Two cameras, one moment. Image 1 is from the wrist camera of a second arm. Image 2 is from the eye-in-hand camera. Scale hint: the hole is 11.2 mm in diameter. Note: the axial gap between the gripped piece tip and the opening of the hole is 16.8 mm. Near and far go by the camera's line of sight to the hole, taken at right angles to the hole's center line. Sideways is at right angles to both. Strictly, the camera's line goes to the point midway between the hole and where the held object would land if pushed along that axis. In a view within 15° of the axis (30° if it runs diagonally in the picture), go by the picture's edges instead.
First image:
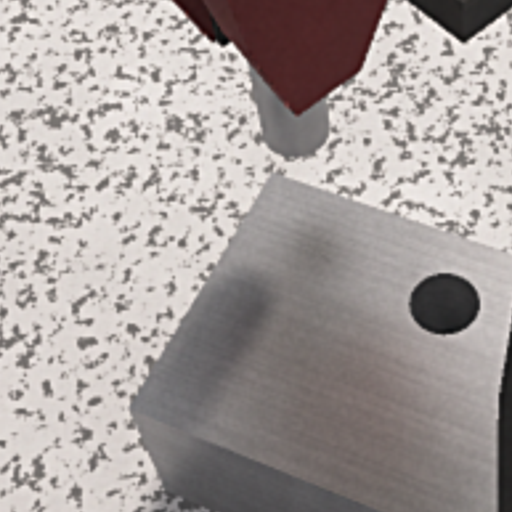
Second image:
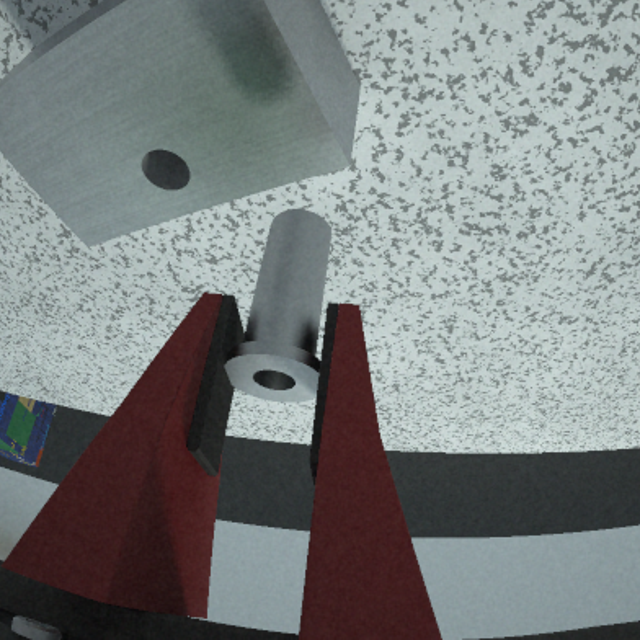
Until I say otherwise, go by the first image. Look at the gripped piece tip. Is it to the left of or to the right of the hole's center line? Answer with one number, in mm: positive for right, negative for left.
-20.2
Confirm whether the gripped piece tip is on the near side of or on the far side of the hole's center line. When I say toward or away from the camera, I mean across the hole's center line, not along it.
far side
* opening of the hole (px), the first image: [444, 303]
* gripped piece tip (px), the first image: [296, 130]
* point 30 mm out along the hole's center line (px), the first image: [440, 194]
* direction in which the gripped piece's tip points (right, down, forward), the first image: [0.03, 0.61, 0.79]
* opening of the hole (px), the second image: [165, 170]
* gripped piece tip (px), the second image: [301, 231]
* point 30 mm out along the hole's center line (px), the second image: [113, 282]
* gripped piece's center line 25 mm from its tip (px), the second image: [278, 356]
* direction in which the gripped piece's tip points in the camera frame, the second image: [0.04, -0.74, 0.67]
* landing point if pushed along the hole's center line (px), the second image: [313, 170]
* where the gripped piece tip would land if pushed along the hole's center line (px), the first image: [307, 191]
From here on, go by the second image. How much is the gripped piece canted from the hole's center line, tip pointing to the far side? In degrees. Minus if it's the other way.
0.0
